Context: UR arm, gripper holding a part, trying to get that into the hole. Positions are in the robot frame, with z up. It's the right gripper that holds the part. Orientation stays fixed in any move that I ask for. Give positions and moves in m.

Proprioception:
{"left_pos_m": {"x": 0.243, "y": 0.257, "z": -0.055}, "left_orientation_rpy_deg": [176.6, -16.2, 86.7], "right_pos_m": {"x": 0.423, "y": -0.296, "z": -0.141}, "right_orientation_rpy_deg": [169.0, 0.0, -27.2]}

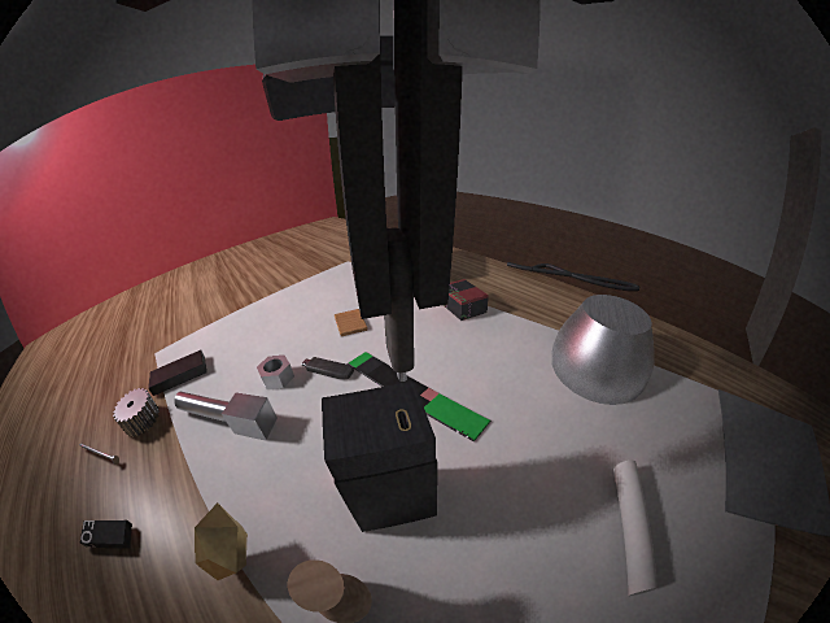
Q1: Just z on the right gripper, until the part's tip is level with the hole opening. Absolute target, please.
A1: {"x": 0.423, "y": -0.296, "z": -0.161}
